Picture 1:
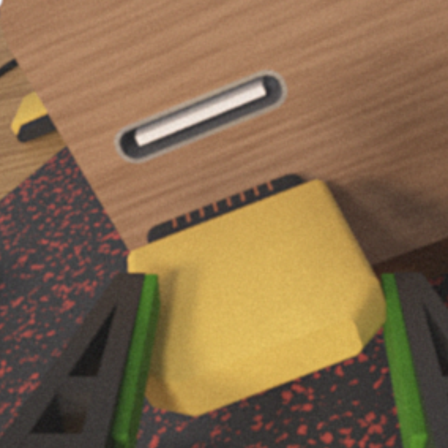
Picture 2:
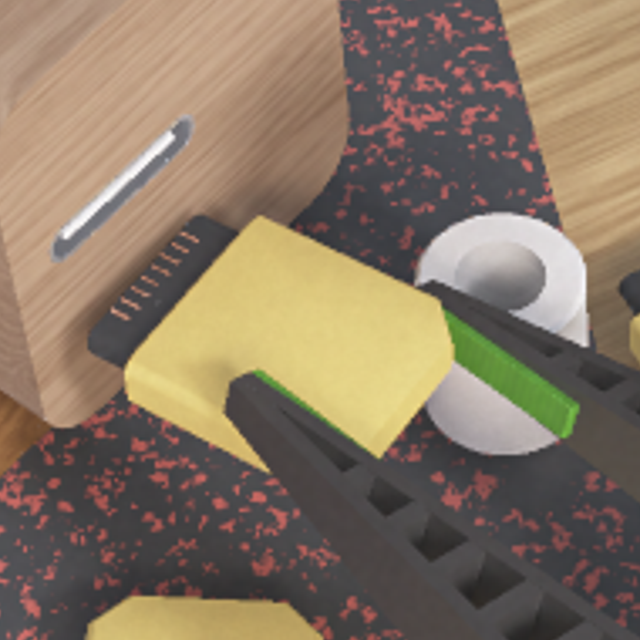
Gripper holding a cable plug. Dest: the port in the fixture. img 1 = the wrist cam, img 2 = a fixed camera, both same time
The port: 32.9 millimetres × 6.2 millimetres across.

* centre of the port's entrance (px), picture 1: [200, 117]
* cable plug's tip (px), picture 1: [225, 211]
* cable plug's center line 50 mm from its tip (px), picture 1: [269, 368]
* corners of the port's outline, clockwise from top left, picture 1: [114, 135], [274, 70], [286, 99], [129, 163]
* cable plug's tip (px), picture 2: [145, 281]
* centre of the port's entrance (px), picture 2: [123, 187]
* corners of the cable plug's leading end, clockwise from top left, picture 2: [200, 207], [202, 230], [88, 358], [85, 334]
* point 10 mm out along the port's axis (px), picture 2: [169, 217]
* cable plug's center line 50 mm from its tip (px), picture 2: [406, 410]
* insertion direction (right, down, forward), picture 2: [-0.73, -0.44, 0.51]
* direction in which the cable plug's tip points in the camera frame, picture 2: [-0.80, -0.37, 0.46]
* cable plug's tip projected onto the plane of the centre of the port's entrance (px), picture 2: [124, 268]
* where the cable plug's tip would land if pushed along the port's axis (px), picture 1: [225, 200]

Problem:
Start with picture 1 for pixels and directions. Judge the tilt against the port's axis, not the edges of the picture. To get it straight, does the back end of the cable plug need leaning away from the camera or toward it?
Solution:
Away from the camera

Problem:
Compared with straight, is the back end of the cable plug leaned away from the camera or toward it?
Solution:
Toward the camera

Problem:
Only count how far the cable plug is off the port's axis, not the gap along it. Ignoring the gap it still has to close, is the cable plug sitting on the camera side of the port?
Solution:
No

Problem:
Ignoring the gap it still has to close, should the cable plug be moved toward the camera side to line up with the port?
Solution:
Yes

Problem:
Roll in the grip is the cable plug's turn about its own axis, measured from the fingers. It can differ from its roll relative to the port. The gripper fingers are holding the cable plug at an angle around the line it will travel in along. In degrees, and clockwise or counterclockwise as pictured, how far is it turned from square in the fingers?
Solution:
18.7 degrees, counterclockwise

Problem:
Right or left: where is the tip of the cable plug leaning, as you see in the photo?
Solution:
left

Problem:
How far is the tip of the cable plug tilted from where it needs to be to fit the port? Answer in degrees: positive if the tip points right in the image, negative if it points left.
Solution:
-5.8°

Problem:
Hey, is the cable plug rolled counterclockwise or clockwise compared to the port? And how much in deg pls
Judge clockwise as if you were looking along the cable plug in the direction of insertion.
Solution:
clockwise, 3.5°

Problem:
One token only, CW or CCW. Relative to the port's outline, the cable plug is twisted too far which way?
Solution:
CW

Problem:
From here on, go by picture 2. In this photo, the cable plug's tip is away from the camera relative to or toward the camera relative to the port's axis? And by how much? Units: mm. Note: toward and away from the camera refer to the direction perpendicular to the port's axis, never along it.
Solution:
away, 14.8 mm

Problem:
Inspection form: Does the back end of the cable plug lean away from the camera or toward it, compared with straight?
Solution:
The back end leans 2.9° away from the camera.

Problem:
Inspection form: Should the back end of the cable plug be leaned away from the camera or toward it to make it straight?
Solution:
The back end should be leaned 2.9° toward the camera.
